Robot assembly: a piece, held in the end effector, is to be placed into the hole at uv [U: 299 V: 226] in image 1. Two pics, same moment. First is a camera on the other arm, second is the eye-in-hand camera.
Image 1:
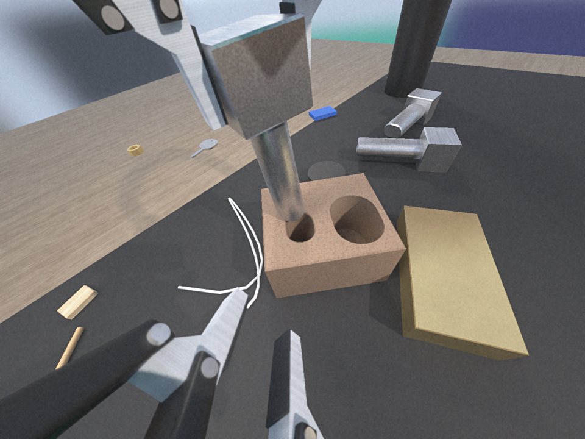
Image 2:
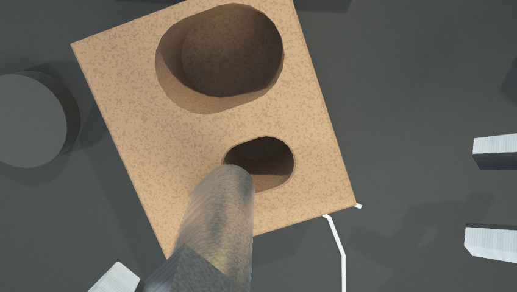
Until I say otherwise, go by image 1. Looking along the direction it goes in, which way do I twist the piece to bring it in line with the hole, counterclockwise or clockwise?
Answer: Twist it 27° clockwise.
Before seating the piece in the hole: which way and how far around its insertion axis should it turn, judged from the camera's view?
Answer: clockwise 27°
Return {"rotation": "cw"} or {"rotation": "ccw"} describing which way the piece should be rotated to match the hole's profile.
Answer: {"rotation": "cw"}
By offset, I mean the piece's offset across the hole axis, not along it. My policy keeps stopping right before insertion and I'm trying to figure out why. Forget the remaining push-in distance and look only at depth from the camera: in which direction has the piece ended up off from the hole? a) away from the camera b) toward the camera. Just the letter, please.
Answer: a
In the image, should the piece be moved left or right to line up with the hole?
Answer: Right
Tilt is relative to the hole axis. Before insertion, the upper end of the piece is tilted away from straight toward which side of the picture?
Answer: Left
